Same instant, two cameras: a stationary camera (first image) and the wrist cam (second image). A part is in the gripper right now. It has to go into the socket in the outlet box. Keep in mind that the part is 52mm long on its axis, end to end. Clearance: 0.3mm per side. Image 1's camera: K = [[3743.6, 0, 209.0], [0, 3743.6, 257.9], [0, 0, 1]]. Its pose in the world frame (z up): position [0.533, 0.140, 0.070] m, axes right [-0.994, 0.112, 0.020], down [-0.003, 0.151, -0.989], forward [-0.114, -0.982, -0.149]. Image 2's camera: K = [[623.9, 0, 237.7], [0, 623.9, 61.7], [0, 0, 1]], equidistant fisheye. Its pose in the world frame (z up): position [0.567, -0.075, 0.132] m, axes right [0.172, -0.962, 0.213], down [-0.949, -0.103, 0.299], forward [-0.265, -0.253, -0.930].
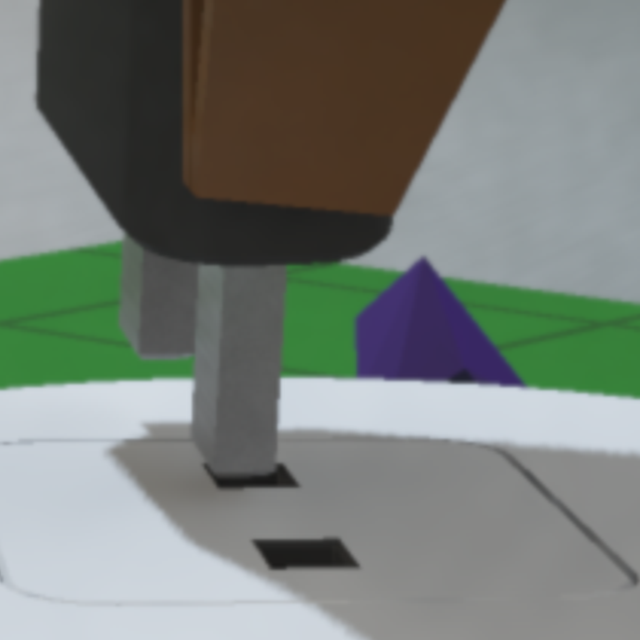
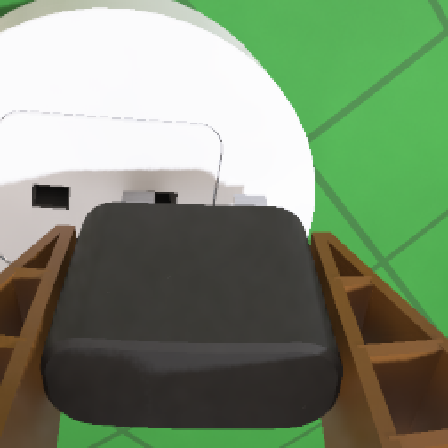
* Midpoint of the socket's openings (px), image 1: (276, 512)
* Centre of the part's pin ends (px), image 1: (192, 401)
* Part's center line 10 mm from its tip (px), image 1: (200, 257)
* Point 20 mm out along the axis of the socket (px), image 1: (284, 190)
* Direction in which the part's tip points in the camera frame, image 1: [-0.05, 0.95, 0.31]
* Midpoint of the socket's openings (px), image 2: (104, 200)
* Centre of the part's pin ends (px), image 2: (194, 200)
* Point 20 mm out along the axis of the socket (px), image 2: (107, 256)
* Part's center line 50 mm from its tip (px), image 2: (191, 381)
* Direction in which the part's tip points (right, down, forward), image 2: [-0.05, -0.29, 0.96]
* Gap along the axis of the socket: 3.6 mm
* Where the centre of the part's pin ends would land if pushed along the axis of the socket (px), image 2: (191, 191)
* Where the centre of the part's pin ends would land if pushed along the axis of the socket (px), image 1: (191, 455)
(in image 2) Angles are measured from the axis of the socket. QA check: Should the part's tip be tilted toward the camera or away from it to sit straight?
The tip should be tilted 2° toward the camera.
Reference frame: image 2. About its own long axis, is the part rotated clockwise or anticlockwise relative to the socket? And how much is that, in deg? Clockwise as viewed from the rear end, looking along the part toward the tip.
Anticlockwise, 6 deg
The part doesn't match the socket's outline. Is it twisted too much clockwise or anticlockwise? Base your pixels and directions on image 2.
anticlockwise
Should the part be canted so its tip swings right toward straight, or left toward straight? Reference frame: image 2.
Left
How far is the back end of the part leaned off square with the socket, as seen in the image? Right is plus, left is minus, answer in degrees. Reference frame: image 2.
-9°
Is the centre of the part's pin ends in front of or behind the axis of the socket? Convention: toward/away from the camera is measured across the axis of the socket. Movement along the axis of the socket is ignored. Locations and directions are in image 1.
Behind
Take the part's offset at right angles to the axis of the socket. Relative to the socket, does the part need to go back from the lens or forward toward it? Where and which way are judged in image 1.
Forward toward the lens, 17.0 mm.
